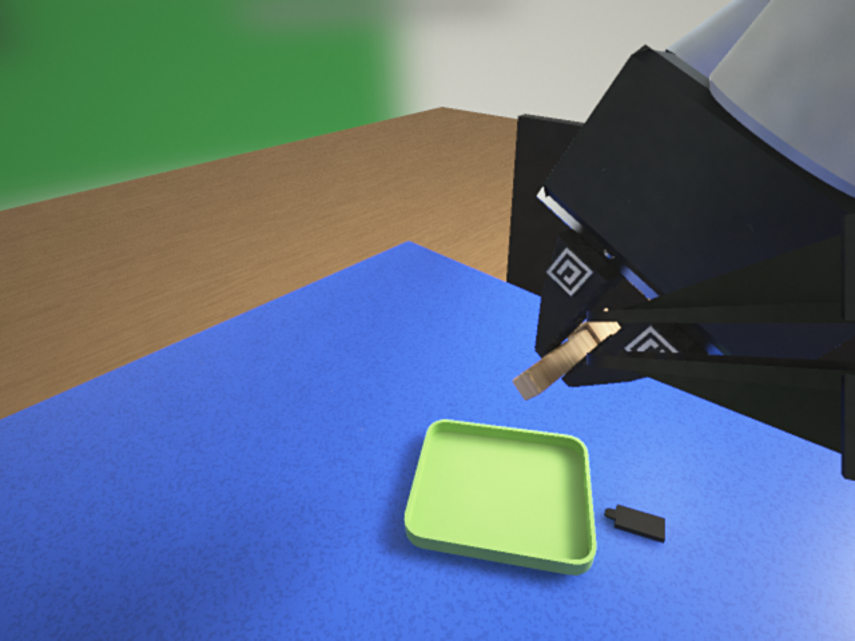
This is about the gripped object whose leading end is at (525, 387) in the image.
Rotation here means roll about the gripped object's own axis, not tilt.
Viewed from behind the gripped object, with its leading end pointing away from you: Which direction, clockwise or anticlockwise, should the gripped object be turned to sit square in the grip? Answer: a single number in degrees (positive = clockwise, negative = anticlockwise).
12

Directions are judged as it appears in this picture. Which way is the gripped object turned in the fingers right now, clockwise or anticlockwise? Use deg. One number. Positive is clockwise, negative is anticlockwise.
12

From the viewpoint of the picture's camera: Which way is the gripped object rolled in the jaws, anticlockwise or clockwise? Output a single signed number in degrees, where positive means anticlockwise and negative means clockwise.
-12
